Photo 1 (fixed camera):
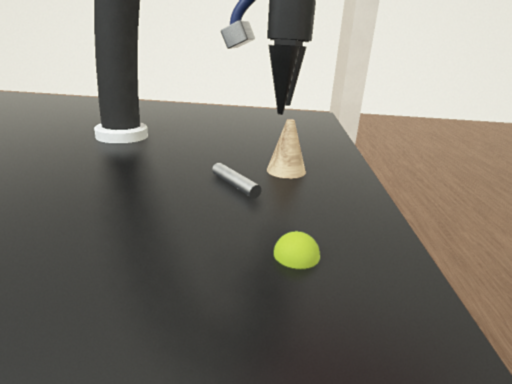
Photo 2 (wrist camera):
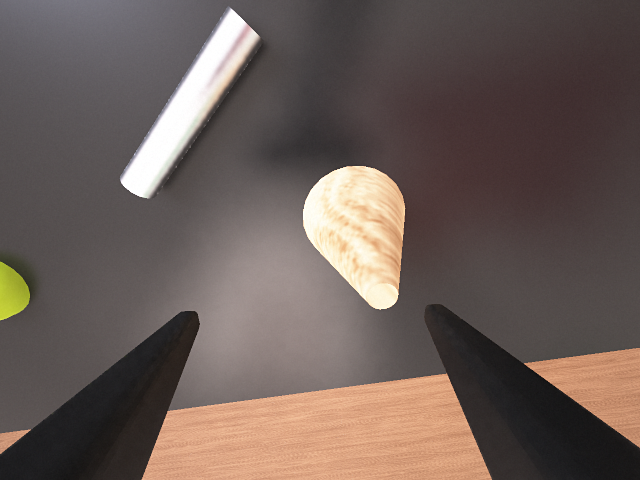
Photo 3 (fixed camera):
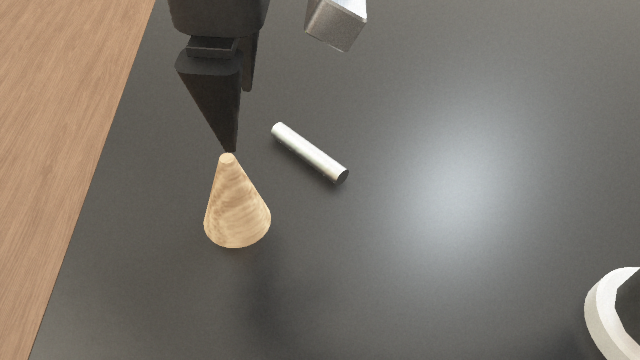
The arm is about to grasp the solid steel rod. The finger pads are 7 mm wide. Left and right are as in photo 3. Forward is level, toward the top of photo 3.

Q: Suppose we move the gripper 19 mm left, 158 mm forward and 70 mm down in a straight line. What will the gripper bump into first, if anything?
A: Nothing
